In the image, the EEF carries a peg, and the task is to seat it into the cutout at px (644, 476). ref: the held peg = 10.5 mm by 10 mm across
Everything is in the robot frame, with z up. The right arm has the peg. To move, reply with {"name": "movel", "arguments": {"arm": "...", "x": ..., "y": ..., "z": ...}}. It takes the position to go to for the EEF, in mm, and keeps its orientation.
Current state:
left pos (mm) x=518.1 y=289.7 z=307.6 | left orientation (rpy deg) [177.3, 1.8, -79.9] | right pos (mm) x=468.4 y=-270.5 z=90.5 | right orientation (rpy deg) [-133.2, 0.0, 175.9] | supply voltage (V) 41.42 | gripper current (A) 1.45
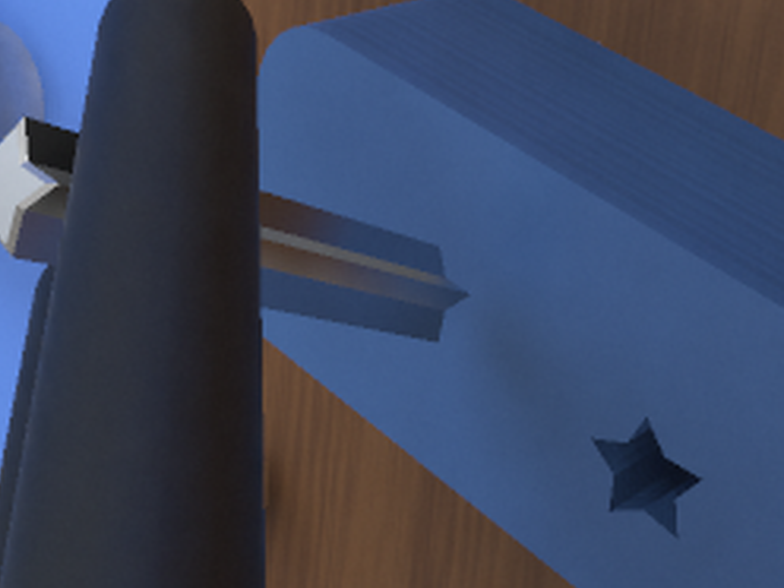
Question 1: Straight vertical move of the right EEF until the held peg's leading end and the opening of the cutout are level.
{"name": "movel", "arguments": {"arm": "right", "x": 468.4, "y": -270.5, "z": 81.9}}

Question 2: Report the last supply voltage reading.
41.42 V
